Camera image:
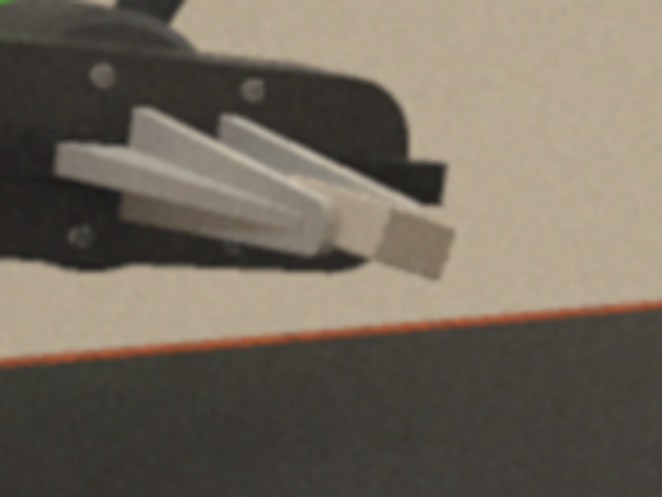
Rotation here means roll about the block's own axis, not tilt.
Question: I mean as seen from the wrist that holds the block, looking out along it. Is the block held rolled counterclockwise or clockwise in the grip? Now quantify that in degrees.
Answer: counterclockwise, 13.2°
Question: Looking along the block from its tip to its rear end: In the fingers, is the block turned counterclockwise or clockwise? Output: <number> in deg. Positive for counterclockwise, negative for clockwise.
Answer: -13.2
